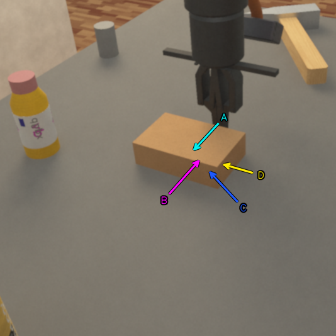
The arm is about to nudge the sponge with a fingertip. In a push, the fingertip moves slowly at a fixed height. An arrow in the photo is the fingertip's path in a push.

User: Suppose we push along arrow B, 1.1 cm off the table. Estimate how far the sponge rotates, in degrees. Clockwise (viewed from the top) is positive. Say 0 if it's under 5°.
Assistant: -11
